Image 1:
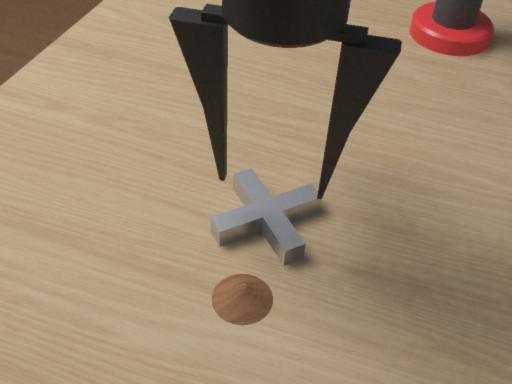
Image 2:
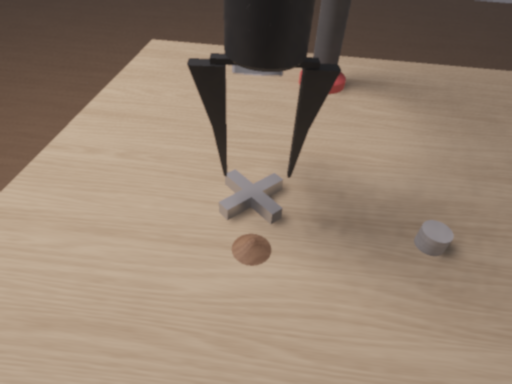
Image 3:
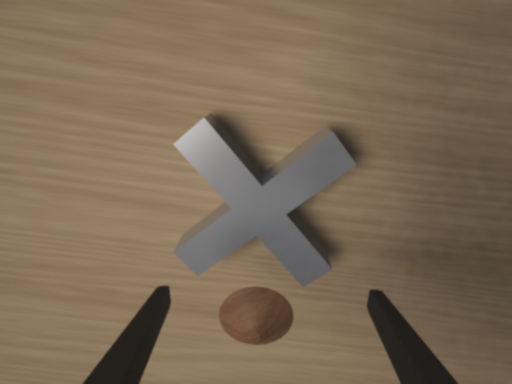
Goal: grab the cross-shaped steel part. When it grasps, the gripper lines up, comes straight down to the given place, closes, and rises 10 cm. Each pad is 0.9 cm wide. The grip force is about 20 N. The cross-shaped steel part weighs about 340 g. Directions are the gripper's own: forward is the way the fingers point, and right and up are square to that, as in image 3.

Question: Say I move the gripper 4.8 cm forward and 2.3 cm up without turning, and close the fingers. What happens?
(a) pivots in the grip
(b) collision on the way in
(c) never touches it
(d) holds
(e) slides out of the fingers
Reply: d

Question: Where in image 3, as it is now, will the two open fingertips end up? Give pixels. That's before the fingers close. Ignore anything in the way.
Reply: (196, 182) and (339, 184)
